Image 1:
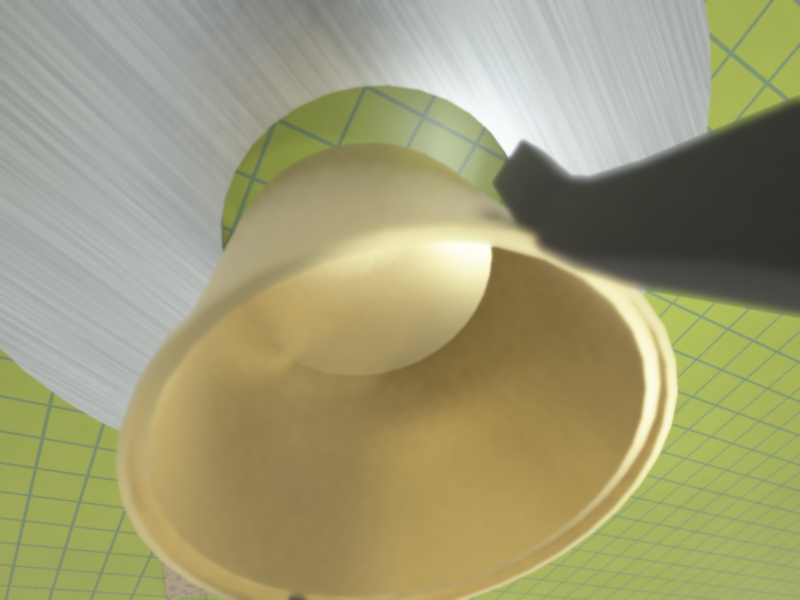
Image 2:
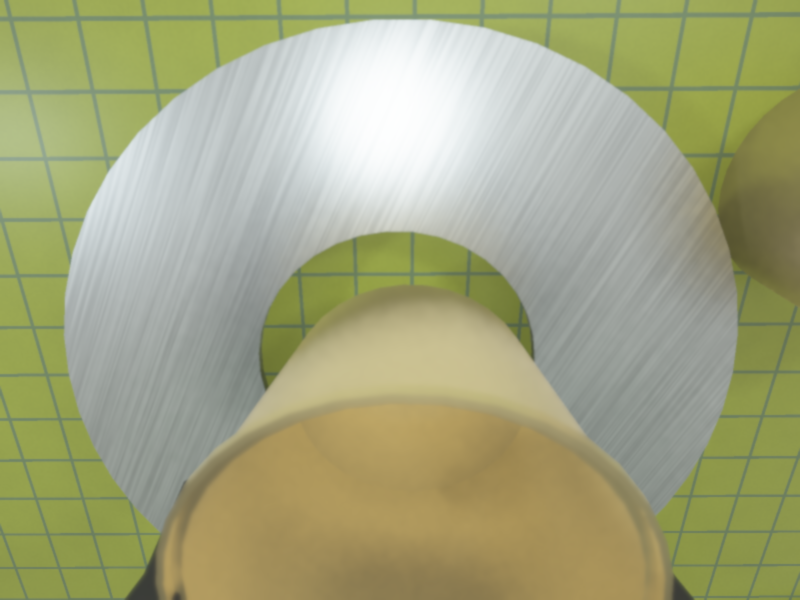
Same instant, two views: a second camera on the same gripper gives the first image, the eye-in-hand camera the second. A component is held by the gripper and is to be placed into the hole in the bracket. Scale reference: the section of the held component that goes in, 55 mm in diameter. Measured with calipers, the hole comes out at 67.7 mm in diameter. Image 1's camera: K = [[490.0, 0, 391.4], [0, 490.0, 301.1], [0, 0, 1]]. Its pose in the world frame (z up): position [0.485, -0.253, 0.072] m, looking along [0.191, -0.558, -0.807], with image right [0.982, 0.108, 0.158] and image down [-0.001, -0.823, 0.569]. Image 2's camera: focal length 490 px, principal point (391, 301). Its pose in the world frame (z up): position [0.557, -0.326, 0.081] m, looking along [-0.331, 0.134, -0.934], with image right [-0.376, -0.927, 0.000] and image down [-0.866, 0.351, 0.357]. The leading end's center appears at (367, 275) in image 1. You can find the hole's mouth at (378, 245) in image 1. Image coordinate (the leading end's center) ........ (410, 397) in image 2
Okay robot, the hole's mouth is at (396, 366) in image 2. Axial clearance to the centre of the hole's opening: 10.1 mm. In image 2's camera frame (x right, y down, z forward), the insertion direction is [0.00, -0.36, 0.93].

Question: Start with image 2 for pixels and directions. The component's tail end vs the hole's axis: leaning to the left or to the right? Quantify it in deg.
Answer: 2° left
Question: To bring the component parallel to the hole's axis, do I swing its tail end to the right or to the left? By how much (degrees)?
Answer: 2° right
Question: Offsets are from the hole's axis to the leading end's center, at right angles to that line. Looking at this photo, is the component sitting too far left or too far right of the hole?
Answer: It's sitting too far right.
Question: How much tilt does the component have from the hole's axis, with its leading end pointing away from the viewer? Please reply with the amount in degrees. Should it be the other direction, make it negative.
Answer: -1
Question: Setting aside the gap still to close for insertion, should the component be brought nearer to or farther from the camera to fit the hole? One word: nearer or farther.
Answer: nearer
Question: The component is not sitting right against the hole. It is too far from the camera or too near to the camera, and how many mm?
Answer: Too far from the camera, by 3 mm.
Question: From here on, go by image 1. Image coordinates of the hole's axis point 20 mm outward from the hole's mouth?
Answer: (392, 294)
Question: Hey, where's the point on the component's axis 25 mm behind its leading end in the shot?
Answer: (384, 348)
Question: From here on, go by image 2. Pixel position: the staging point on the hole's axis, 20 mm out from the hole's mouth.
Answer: (397, 412)
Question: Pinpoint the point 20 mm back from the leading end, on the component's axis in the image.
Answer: (409, 455)
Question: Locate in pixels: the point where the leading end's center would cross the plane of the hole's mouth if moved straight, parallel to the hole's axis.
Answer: (408, 375)
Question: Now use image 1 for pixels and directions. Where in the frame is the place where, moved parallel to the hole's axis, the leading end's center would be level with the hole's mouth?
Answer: (362, 252)
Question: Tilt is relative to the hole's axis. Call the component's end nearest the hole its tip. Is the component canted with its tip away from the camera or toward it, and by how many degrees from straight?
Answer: Tip away from the camera, 2°
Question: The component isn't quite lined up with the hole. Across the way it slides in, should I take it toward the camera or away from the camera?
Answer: toward
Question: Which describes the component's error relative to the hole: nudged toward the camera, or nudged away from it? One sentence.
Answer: It's nudged away from the camera.
